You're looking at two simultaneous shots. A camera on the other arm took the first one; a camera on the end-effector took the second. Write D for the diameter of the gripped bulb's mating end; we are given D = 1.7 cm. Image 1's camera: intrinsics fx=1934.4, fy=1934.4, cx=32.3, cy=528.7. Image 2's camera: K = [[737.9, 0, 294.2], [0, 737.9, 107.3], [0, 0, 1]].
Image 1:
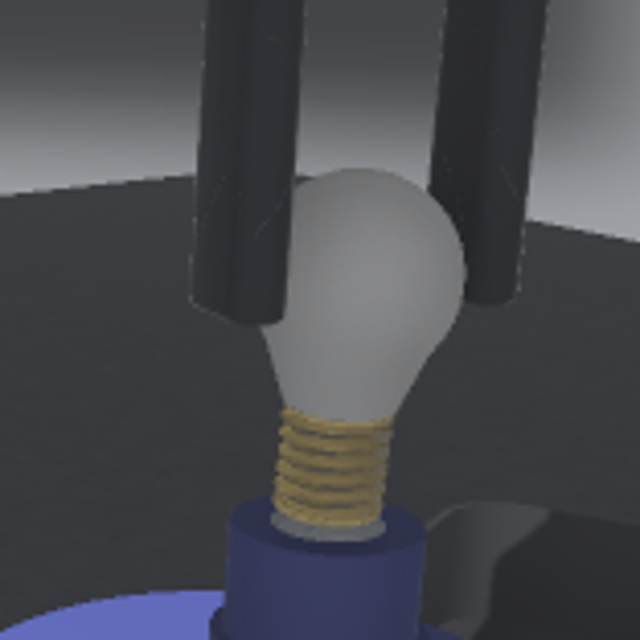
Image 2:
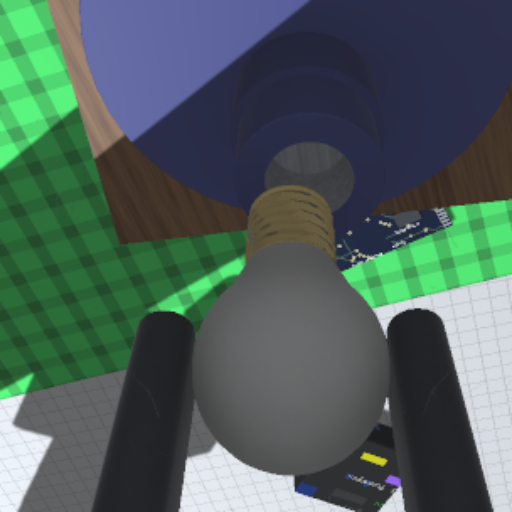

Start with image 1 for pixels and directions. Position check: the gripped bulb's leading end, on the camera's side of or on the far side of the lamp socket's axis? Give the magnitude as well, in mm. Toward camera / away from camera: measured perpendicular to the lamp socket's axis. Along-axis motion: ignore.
6.5 mm to the camera's side

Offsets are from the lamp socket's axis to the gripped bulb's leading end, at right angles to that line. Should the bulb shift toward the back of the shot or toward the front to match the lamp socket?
Toward the back

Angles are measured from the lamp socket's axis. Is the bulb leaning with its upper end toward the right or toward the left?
Its upper end is leaning toward the right.

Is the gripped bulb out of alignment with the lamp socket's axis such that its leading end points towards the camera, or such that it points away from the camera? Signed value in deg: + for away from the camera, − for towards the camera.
+4

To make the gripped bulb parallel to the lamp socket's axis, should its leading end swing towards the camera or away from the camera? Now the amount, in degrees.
4° towards
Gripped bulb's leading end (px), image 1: [326, 507]
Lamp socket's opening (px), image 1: [327, 522]
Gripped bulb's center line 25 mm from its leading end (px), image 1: [346, 350]
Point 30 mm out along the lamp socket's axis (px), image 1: [342, 334]
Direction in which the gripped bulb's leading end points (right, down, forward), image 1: [-0.06, 0.92, 0.40]
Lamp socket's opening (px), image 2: [309, 181]
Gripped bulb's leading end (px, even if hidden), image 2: [290, 216]
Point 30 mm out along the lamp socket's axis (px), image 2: [314, 279]
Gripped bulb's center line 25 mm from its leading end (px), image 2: [290, 311]
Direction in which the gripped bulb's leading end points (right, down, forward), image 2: [-0.01, -0.52, 0.85]
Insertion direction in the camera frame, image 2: [-0.01, -0.45, 0.89]
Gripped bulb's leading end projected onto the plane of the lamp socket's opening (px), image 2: [290, 202]
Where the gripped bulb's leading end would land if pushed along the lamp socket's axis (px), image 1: [324, 536]

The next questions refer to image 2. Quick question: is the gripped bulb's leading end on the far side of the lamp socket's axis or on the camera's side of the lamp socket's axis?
Far side
